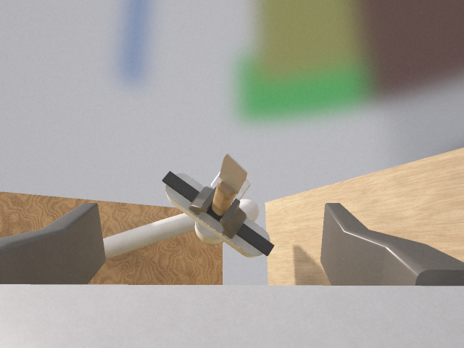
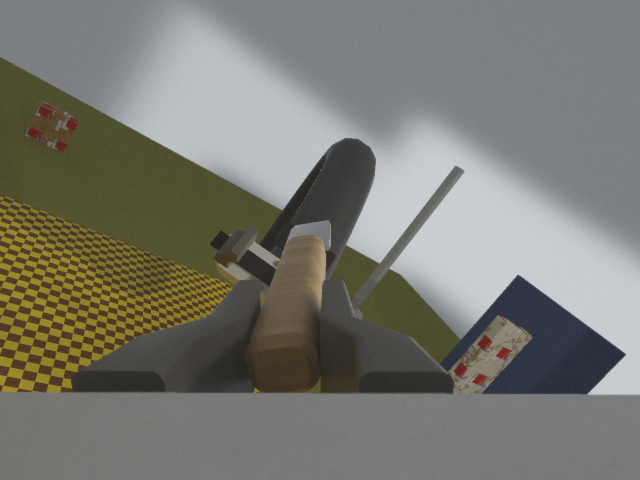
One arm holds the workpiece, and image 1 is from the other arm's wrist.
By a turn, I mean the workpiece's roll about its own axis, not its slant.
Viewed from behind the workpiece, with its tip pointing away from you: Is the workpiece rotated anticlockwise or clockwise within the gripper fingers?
Anticlockwise
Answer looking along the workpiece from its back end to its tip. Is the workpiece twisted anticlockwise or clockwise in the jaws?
Anticlockwise
